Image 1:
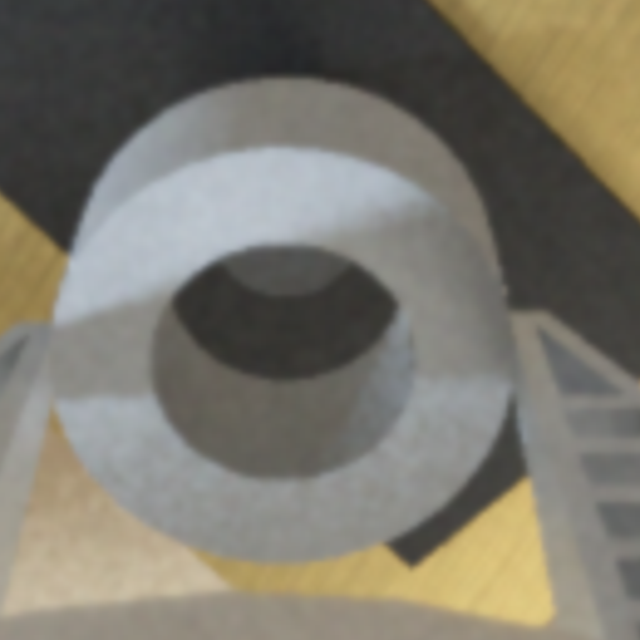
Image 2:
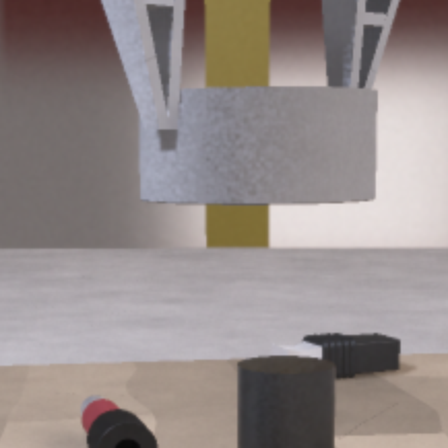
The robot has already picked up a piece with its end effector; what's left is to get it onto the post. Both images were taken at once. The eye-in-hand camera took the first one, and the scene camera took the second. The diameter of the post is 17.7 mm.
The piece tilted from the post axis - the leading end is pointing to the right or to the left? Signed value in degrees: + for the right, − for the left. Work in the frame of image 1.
0
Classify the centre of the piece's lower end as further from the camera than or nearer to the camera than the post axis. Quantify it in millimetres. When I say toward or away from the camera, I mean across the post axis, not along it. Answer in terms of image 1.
8.2 mm nearer
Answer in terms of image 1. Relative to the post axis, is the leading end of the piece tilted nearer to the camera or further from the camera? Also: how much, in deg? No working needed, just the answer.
0°
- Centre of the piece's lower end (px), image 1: (286, 274)
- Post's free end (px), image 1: (286, 230)
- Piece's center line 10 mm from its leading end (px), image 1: (284, 318)
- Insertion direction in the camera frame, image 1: [-0.04, -0.31, 0.95]
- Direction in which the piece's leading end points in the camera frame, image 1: [-0.04, -0.31, 0.95]
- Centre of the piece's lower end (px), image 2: (256, 199)
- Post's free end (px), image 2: (286, 364)
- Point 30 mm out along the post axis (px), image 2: (287, 199)
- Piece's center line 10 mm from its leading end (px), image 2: (257, 144)
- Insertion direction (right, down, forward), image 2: [0.01, 0.99, 0.14]
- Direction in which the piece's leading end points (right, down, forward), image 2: [0.01, 0.99, 0.14]
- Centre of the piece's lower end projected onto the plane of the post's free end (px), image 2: (256, 357)
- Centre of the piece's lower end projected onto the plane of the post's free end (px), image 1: (290, 167)
